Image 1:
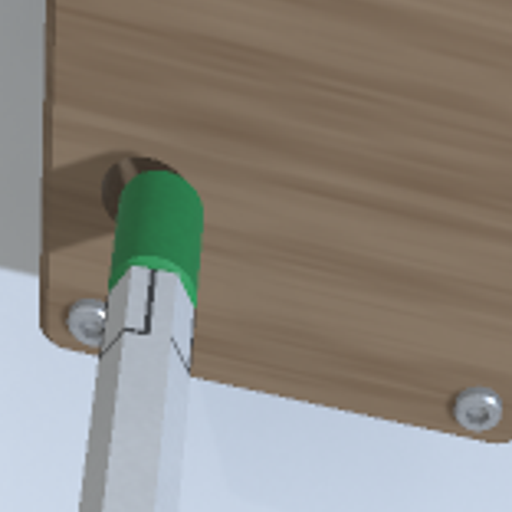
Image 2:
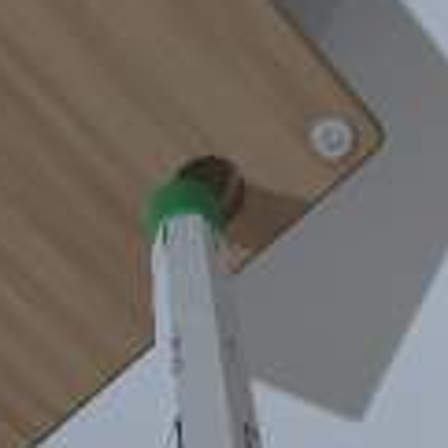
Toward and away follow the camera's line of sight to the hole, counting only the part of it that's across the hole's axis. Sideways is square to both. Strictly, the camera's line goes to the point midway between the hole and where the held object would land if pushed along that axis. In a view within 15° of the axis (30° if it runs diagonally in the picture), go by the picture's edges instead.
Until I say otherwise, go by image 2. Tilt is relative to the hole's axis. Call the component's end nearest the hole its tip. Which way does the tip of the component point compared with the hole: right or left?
Right
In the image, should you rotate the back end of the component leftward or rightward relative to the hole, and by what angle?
Rightward, 6°
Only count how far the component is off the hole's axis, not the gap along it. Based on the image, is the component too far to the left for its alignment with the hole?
Yes
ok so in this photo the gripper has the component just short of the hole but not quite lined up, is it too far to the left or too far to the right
too far to the left
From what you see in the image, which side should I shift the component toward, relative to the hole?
The right
